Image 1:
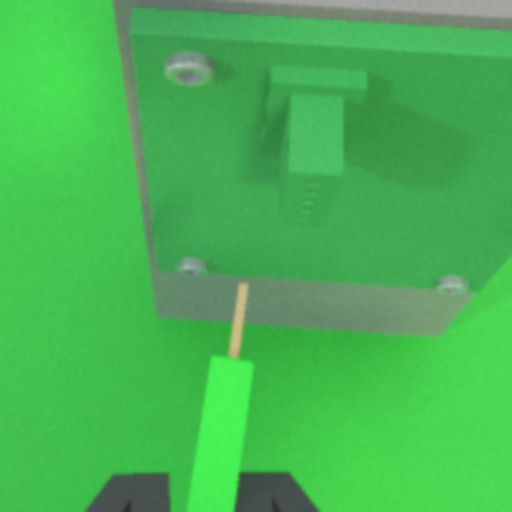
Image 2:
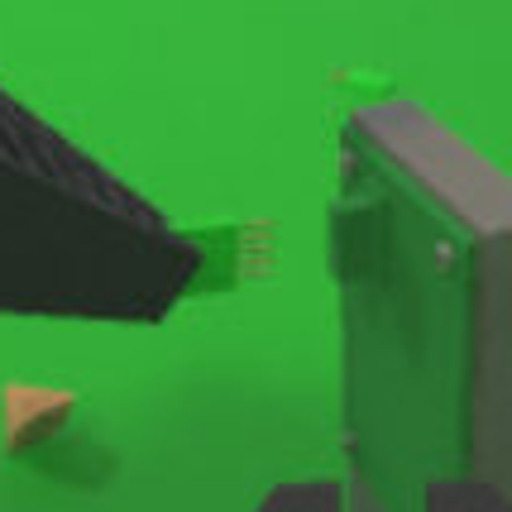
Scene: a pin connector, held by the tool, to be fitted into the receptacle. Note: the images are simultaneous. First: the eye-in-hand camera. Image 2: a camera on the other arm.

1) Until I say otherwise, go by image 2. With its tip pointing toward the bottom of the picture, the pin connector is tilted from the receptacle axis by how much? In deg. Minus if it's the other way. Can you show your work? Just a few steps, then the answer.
Tip at x=272, y=247
10 mm back along its center line: x=220, y=254
If it were straight, that would be at x=222, y=261
The difference has a component of 7.0 px toward the top of the picture
At about 5.53 px/mm, that's 7.0 / 5.53 = 1.3 mm
Its back end leans asin(1.3 / 10) = 7° that way, so its tip points toward the bottom of the picture
Final answer: 7
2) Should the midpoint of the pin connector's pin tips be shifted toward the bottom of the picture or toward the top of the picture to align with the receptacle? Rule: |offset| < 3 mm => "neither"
neither
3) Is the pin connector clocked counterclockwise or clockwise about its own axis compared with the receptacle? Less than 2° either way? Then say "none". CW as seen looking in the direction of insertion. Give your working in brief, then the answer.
Across its tip, its midline runs from x=270, y=273 to x=274, y=221
Matched to the receptacle, that would run from x=270, y=273 to x=274, y=221
So it's rolled about 0°
Final answer: none
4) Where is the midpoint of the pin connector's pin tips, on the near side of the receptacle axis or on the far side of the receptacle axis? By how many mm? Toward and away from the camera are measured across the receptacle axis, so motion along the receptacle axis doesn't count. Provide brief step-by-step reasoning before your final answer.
Image 2: tip at x=272, y=247, receptacle at x=332, y=243
Image 1: tip at x=241, y=304, receptacle at x=308, y=201
Let g be the gap along the axis, d the offset away from image 2's camera, and s the offset downward in image 2
s ≈ -2.1 mm
In image 2 it looks 11.3 mm out along the axis: 0.93 g + 0.36 d = 11.3
In image 1 it looks -6.1 mm across the axis (right is positive): -0.87 d + 0.48 s = -6.1
Solving: g = 9.9 mm, d = 5.9 mm
Final answer: 5.9 mm to the far side
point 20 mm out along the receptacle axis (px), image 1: x=304, y=421
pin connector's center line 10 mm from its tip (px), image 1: x=225, y=415
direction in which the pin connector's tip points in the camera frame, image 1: [0.16, -0.79, 0.59]
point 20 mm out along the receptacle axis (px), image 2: x=232, y=270
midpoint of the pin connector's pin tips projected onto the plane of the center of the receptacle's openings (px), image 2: x=319, y=235
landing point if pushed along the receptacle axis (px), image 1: x=246, y=202
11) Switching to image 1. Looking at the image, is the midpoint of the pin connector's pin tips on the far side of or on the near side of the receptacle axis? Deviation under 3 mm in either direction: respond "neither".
neither
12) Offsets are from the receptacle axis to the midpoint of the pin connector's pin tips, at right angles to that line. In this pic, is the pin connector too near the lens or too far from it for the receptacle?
Too far
